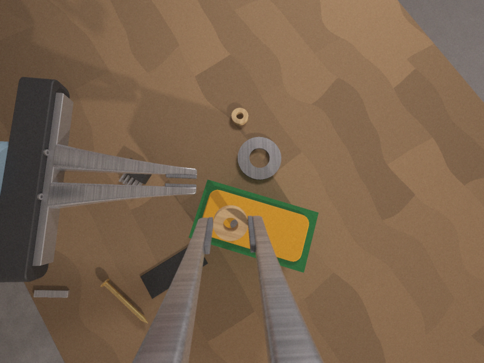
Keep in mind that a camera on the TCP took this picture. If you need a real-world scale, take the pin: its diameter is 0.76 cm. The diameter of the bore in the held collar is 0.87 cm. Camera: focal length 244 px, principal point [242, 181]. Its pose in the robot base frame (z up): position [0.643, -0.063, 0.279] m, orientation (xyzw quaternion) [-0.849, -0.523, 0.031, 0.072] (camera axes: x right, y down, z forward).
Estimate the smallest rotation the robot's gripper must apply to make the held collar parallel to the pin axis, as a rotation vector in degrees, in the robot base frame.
[-8, -20, 0]

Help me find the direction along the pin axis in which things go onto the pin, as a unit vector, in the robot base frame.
[0.00, 0.00, -1.00]

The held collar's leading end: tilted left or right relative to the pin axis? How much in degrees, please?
Hard to tell from this view: somewhere between 21° left and 11° right. A closer look or another angle would help.

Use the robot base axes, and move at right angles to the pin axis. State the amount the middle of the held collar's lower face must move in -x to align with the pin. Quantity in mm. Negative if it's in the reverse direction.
-3.6

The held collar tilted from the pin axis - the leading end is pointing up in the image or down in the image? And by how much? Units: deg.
Hard to tell from this view: probably between 33° up and 2° up. A closer look or another angle would help.

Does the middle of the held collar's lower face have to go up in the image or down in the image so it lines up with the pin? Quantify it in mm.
Down, 2.7 mm

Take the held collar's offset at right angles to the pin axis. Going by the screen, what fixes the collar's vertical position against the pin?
Bring it lower

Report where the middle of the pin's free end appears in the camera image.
[235, 224]

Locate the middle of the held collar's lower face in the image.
[230, 221]

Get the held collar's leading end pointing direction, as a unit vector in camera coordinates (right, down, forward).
[-0.04, -0.22, 0.98]

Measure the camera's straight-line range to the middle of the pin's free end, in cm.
18.6 cm

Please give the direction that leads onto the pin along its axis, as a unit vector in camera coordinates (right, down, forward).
[-0.02, 0.15, 0.99]

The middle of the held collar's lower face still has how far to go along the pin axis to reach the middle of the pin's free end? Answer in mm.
Can't tell exactly from nearly end-on: roughly 23 to 42 mm. A look from the side would help.

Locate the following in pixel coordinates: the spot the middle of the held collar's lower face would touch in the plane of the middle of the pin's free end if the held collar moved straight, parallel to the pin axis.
[231, 220]

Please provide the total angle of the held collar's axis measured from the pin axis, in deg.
22°
